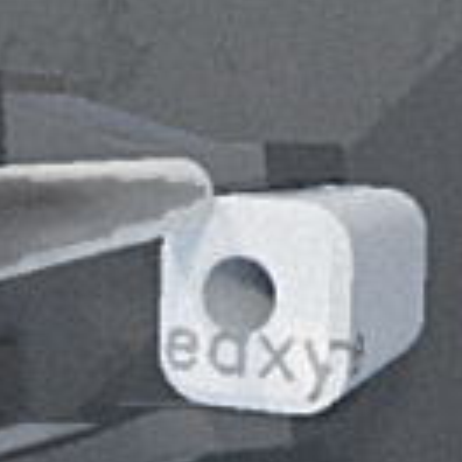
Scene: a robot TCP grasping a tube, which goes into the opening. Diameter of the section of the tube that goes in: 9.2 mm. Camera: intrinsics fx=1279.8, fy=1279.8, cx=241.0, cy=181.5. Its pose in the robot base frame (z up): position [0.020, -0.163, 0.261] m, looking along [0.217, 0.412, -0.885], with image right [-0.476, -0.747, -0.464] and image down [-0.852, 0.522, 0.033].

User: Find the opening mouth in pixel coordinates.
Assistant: (236, 296)

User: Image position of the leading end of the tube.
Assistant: (179, 194)

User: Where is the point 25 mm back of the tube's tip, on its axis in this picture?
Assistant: (116, 204)

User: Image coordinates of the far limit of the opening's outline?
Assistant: (199, 303)

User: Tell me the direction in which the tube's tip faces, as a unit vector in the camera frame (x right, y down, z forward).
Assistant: [0.22, -0.03, 0.97]

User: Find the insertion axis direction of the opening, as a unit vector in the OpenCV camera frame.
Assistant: [0.34, -0.03, 0.94]

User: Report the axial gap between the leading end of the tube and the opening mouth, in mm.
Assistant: 1.6

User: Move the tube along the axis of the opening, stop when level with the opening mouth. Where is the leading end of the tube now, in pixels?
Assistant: (184, 193)

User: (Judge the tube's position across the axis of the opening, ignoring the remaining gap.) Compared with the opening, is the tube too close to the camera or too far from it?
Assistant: Too far

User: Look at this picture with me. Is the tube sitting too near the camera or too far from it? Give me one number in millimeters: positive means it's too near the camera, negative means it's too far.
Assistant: -4.1 mm

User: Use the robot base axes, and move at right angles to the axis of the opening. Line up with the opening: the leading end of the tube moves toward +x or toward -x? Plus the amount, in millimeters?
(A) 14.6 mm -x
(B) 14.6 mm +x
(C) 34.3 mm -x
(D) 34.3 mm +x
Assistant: A

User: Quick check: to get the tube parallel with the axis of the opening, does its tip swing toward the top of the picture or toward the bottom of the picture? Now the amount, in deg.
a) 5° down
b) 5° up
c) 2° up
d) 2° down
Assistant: d

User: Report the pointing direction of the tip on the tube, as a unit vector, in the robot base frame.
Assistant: [0.13, 0.22, -0.97]

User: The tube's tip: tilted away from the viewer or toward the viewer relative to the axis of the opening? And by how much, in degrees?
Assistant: 7° away

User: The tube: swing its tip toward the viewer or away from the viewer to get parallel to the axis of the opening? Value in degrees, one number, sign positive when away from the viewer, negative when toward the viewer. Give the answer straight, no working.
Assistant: -7

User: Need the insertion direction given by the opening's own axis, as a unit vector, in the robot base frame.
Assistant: [0.07, 0.12, -0.99]

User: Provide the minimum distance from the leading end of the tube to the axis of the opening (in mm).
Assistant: 14.7
